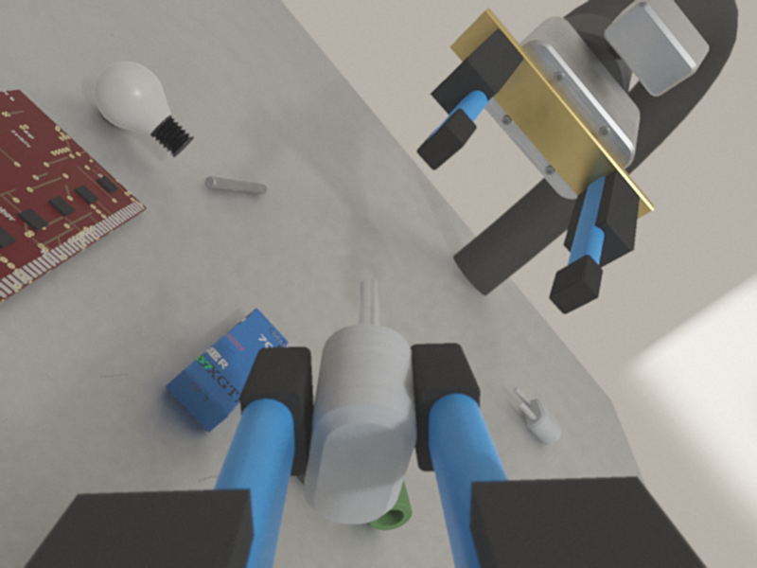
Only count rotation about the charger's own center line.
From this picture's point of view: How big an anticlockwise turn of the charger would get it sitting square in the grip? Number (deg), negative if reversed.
10
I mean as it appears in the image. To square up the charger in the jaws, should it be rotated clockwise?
No
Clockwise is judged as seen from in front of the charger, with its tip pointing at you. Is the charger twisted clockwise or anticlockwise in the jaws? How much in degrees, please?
Anticlockwise, 10°
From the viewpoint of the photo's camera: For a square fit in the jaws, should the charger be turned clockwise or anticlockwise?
Anticlockwise
